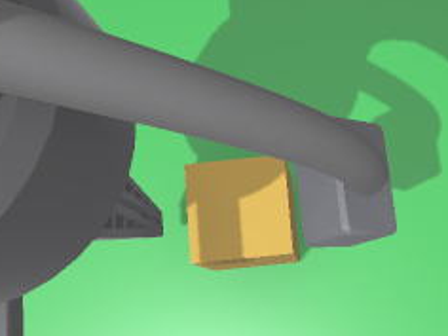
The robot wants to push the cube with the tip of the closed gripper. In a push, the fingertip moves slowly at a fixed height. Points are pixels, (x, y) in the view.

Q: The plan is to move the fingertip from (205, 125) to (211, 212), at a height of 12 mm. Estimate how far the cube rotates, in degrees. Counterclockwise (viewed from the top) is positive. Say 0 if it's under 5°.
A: 34
